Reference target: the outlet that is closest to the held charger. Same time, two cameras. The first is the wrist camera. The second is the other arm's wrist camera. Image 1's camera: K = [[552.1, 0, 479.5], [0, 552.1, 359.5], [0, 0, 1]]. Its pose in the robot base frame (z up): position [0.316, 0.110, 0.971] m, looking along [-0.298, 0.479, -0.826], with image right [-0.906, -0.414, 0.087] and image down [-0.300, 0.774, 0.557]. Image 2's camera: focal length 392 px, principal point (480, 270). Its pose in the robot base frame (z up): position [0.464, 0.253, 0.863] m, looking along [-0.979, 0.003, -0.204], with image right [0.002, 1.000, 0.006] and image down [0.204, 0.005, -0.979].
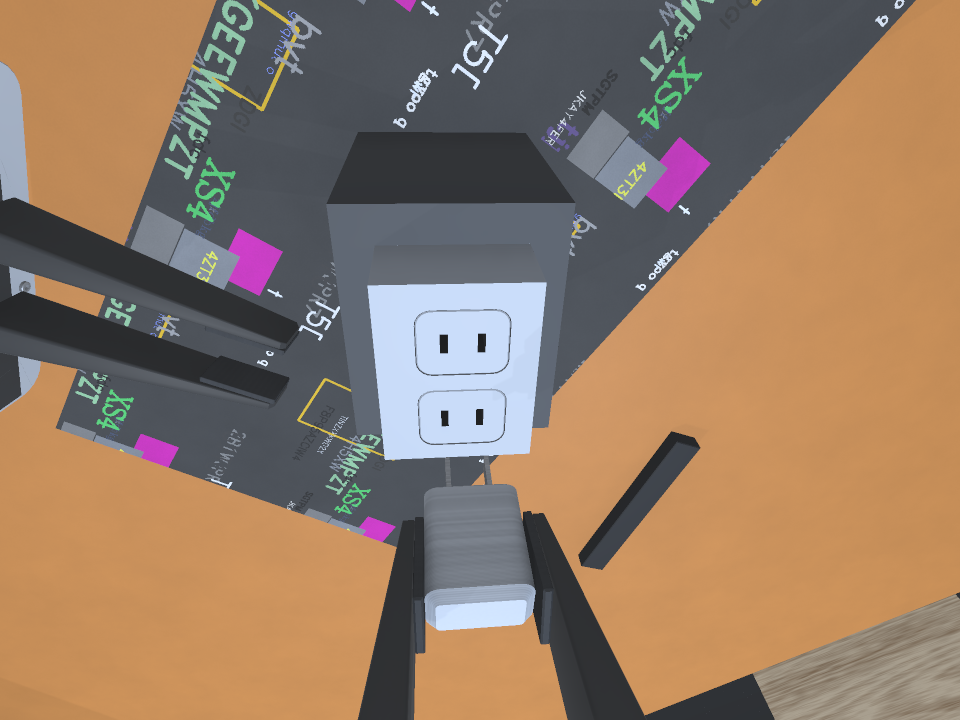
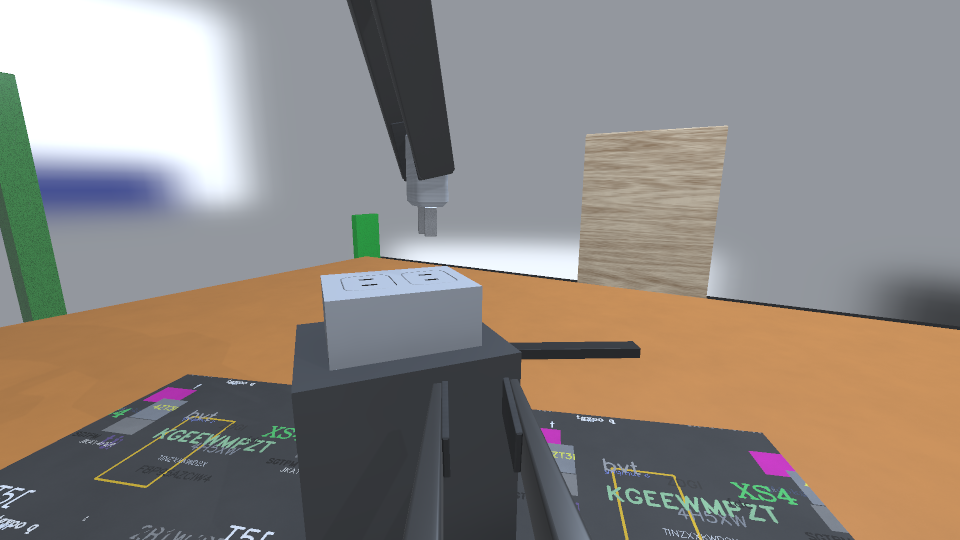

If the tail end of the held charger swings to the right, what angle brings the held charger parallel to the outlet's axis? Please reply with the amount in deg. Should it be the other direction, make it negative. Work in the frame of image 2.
-0.3
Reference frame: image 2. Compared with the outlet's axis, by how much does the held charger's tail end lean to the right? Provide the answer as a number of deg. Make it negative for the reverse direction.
0.3
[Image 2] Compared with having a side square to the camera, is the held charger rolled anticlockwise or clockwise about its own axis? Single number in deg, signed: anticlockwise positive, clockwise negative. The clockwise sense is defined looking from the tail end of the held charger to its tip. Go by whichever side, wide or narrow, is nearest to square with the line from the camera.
15.7
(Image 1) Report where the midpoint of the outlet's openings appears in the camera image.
(462, 417)
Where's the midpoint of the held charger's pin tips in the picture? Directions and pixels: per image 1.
(466, 462)
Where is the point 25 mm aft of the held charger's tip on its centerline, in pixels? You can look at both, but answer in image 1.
(472, 523)
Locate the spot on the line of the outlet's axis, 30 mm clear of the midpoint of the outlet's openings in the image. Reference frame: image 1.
(467, 477)
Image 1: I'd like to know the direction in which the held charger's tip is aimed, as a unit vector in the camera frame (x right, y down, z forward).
[-0.09, -0.56, 0.82]
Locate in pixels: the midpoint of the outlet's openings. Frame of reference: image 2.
(428, 277)
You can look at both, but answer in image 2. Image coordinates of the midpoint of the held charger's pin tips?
(427, 235)
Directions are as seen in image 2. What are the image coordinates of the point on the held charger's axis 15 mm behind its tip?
(426, 206)
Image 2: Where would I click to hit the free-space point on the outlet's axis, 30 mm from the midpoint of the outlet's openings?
(427, 222)
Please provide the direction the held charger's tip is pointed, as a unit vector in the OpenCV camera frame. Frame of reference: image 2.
[-0.01, 0.98, 0.20]
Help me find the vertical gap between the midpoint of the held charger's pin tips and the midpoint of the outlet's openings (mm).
23.0
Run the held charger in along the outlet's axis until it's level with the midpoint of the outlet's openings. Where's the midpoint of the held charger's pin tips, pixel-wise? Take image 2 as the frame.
(428, 277)
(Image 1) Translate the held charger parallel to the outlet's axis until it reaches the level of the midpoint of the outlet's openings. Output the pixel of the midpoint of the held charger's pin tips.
(462, 417)
